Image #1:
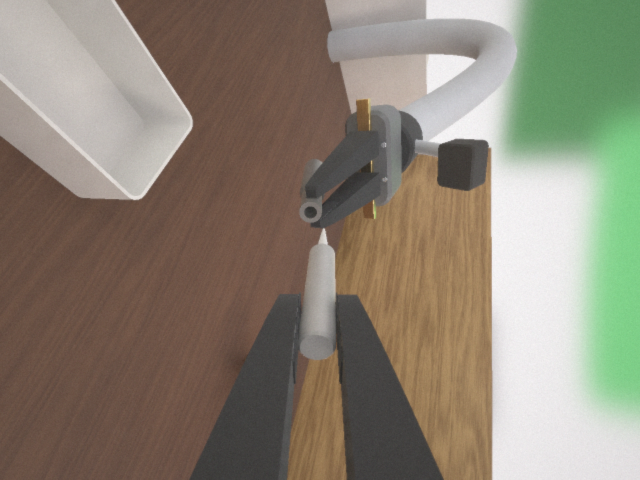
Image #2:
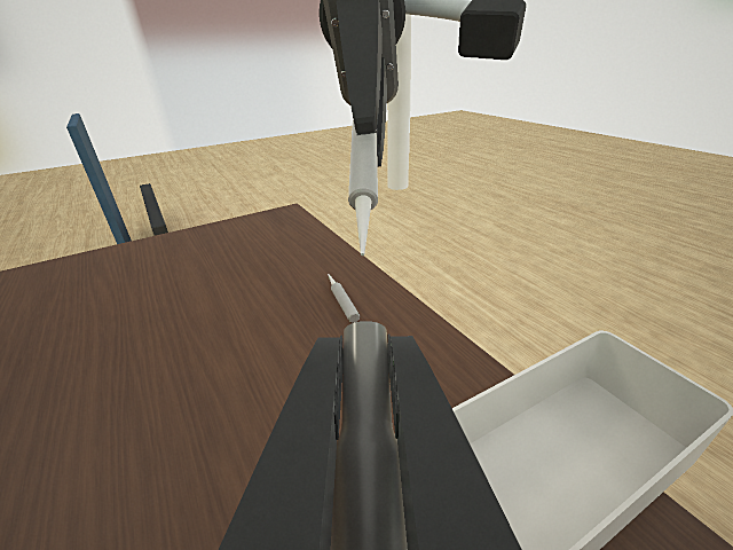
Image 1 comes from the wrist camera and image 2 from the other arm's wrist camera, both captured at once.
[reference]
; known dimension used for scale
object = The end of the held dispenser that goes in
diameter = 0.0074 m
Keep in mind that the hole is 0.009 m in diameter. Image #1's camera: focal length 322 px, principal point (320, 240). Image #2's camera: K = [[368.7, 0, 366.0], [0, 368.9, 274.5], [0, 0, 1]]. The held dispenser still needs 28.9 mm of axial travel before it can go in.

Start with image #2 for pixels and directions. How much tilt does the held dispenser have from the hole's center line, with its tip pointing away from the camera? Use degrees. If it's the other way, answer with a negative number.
-1
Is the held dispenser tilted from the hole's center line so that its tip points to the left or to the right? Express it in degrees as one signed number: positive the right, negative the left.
-1
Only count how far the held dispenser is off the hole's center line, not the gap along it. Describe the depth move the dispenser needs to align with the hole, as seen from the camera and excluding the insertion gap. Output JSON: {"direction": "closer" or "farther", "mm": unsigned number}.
{"direction": "farther", "mm": 9}
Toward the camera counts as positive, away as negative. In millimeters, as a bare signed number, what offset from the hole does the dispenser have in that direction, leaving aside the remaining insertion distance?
9
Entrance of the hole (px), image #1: (310, 212)
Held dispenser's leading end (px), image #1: (323, 229)
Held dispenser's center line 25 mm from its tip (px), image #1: (322, 248)
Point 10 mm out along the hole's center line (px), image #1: (310, 218)
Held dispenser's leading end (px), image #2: (362, 254)
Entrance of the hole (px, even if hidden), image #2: (365, 332)
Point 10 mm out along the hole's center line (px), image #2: (364, 308)
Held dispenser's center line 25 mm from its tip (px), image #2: (363, 211)
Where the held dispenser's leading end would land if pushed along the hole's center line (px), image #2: (363, 319)
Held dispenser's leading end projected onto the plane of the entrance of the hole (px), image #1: (323, 211)
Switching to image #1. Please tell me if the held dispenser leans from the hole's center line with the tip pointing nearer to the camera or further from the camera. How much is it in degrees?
Further, 1 degree
